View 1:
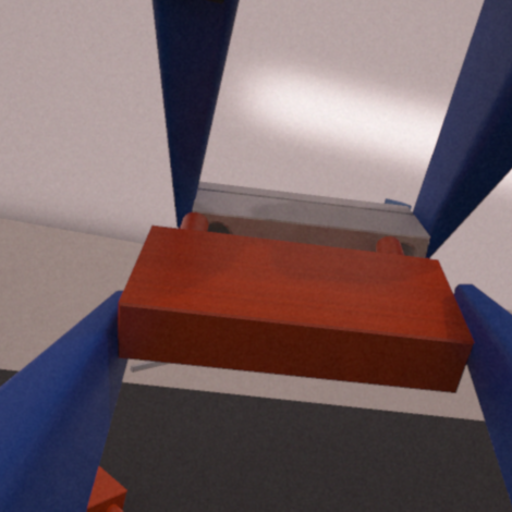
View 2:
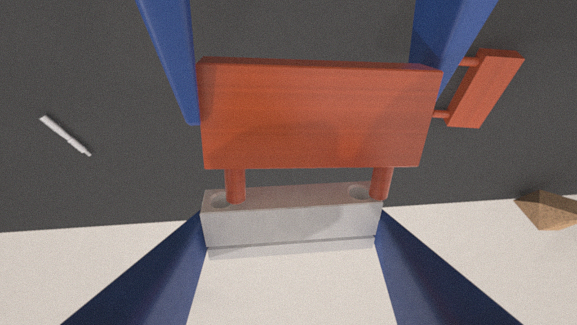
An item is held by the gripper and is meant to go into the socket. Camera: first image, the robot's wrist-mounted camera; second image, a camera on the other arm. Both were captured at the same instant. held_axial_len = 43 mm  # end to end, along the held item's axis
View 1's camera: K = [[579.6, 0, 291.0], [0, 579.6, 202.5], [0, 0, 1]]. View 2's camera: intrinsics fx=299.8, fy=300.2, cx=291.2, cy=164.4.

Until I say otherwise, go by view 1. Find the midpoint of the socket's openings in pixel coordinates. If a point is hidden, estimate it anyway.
[310, 247]
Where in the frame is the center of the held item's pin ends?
[292, 234]
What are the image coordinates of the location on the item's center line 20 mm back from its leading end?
[293, 280]
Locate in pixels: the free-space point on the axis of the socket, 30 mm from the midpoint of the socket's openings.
[325, 310]
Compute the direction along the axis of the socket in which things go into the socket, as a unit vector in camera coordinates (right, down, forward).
[-0.07, -0.35, 0.93]
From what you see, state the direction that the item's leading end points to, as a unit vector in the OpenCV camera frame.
[-0.01, -0.44, 0.90]
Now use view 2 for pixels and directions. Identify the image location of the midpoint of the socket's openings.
[292, 195]
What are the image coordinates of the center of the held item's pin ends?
[308, 198]
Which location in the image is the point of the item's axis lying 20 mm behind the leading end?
[313, 142]
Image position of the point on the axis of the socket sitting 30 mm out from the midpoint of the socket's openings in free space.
[293, 114]
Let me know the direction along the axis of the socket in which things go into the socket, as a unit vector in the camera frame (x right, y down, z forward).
[-0.01, 0.84, 0.55]
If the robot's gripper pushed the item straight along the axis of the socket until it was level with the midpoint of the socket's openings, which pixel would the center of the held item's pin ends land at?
[308, 202]
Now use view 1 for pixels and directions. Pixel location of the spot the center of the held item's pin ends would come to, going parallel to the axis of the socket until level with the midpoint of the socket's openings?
[292, 231]
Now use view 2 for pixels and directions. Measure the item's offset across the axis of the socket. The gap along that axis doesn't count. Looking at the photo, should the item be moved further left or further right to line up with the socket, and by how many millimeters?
Further left, 5.7 mm
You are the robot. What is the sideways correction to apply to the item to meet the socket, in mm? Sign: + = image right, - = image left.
-5.7 mm
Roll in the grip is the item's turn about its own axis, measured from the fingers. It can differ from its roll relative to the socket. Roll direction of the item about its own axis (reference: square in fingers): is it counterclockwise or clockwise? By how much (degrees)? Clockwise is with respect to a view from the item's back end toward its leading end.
clockwise, 9°
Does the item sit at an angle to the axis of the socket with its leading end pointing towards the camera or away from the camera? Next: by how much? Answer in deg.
towards, 6°
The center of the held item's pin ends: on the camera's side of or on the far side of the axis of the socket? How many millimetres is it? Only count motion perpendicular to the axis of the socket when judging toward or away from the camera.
camera's side, 3.0 mm
